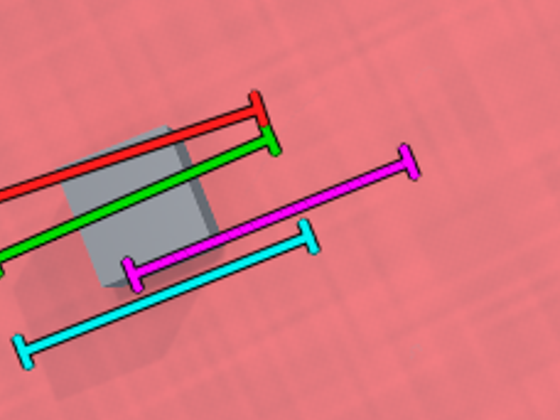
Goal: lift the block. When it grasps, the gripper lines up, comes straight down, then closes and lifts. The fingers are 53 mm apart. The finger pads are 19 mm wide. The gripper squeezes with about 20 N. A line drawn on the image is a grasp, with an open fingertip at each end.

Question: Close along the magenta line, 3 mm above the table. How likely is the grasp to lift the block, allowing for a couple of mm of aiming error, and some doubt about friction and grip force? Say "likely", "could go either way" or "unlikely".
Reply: unlikely
